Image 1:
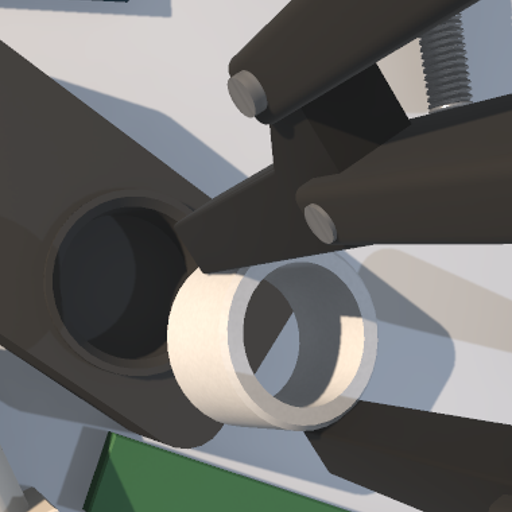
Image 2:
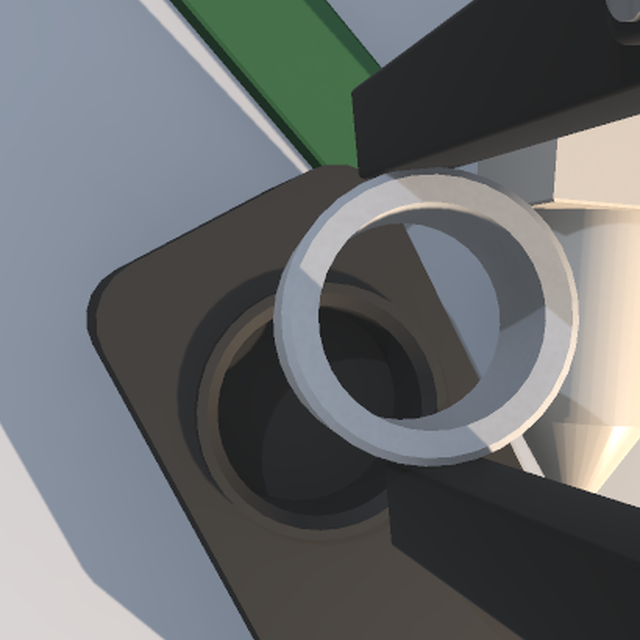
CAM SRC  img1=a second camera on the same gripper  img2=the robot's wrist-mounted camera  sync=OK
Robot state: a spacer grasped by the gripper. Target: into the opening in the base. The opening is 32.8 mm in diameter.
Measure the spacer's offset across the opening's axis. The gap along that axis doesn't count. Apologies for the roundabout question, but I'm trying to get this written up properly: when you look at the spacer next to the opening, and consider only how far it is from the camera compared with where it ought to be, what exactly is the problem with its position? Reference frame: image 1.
It's too far from the camera

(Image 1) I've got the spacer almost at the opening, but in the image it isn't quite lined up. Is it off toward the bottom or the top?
bottom

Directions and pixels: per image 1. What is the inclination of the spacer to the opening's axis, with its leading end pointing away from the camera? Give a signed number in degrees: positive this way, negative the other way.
-10

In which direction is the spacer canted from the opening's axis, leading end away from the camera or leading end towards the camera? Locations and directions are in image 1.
towards

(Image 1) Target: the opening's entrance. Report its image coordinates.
[138, 282]

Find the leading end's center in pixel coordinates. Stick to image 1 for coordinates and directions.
[244, 339]

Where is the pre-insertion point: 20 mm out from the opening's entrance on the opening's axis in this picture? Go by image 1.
[165, 276]

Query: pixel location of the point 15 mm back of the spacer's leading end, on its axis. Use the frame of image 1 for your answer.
[293, 335]

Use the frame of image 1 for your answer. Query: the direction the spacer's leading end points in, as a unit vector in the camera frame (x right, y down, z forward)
[-0.45, 0.06, 0.89]

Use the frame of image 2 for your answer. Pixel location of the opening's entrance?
[324, 412]

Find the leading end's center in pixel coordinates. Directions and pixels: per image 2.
[402, 321]

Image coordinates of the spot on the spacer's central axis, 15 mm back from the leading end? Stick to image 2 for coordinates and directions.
[426, 317]

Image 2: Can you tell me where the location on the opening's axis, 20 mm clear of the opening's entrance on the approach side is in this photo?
[363, 427]

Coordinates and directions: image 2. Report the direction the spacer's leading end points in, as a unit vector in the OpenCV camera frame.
[-0.03, -0.02, 1.00]

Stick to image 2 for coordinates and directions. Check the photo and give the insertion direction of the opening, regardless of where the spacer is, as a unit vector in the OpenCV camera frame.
[-0.20, -0.07, 0.98]

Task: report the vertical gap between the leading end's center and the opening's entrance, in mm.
40 mm

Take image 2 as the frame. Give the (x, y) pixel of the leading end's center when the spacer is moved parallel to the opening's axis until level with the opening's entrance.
[315, 316]

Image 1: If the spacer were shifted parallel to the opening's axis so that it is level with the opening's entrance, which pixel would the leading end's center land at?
[176, 340]

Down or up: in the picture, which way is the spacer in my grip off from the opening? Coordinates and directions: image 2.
up

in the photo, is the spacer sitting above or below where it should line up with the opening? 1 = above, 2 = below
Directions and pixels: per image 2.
1
